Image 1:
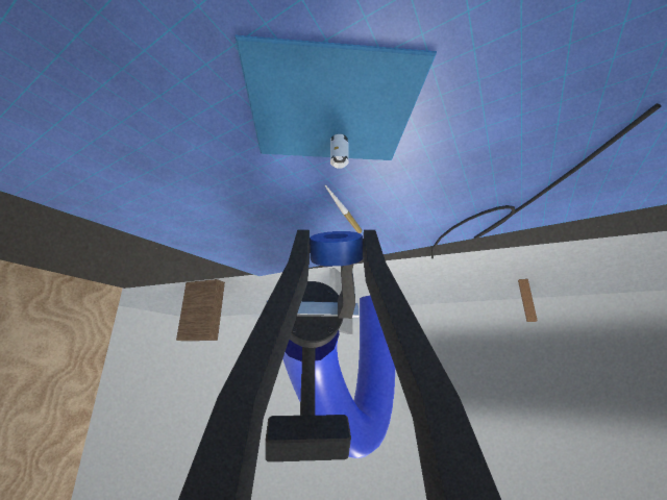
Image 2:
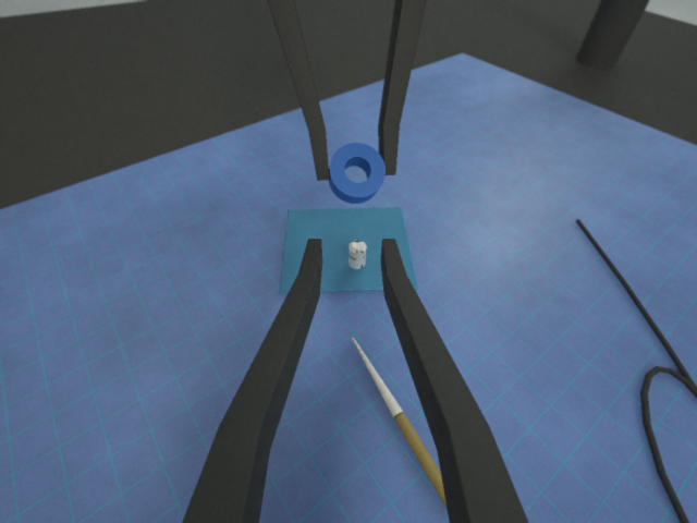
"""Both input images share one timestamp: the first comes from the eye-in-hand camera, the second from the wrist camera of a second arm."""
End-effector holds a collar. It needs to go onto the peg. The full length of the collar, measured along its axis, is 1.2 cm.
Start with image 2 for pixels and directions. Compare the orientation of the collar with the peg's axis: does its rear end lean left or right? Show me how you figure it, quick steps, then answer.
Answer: Leading end at x=354, y=178
10 mm back along its center line: x=357, y=171
If it were straight, that would be at x=354, y=160
The difference has a component of 2.9 px right
At about 2.11 px/mm, that's 2.9 / 2.11 = 1.4 mm
Its rear end leans asin(1.4 / 10) = 8° that way, so its leading end points left
Answer: right

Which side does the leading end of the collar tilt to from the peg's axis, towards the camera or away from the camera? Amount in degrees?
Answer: away, 34 deg

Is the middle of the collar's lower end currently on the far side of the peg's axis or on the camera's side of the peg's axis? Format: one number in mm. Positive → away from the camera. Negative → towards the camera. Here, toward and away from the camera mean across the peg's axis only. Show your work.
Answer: Image 2: leading end at x=354, y=178, peg at x=357, y=244
Image 1: leading end at x=335, y=236, peg at x=339, y=164
Let g be the gap along the axis, d the offset away from image 2's camera, and s the offset to the right in image 2
s ≈ -2.8 mm
In image 2 it looks 33.0 mm out along the axis: 0.68 g + 0.74 d + 0.01 s = 33.0
In image 1 it looks 34.0 mm out along the axis: 0.81 g - 0.58 d + 0.1 s = 34.0
Solving: g = 44.8 mm, d = 3.5 mm
Answer: 3.5

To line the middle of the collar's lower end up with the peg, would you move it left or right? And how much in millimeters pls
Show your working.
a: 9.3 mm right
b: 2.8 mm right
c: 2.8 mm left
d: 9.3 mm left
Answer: Leading end at x=354, y=178, peg at x=357, y=244
Gap along the axis ≈ 44.8 mm
Pushed straight on, it lands at x=353, y=239
Its miss has a component of 4.6 px left
Scale that way ≈ 1.67 px/mm
Offset = 4.6 / 1.67 = 2.8 mm
Answer: b
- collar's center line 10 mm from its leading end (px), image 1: x=336, y=255
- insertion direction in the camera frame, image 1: [0.00, -0.94, 0.35]
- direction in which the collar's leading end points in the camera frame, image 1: [-0.05, -0.97, -0.24]
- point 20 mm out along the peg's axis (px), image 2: x=358, y=219
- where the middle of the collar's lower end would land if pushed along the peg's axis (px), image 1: x=335, y=160

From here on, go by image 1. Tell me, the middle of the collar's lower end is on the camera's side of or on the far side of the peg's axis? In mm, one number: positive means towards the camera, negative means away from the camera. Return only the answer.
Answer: 4.0

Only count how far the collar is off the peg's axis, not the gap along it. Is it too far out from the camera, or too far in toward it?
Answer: Too far in toward the camera, 4.0 mm.

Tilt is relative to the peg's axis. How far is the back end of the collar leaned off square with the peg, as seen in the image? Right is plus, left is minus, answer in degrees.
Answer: 2°

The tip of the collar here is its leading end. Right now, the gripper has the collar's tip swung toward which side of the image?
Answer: Left
